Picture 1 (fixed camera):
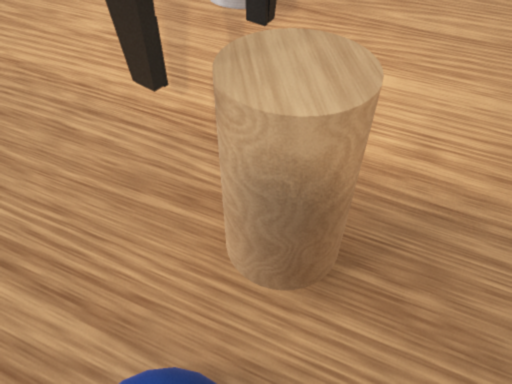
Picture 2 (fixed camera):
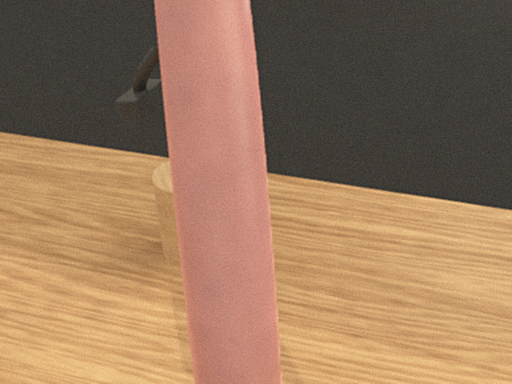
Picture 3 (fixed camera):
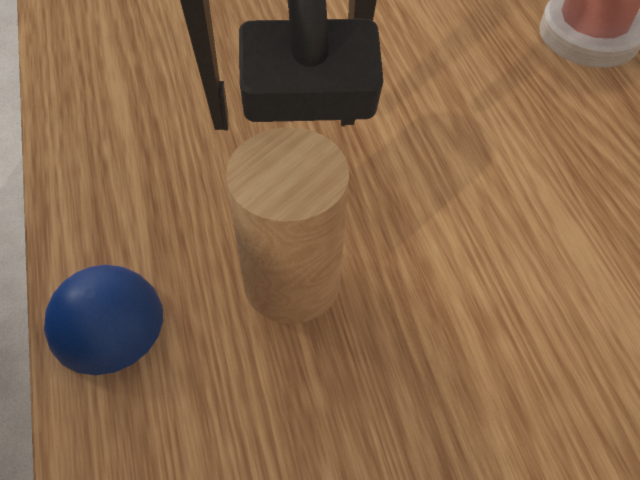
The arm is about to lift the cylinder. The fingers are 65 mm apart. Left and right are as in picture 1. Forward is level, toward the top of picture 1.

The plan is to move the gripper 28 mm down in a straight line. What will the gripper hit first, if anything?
Nothing
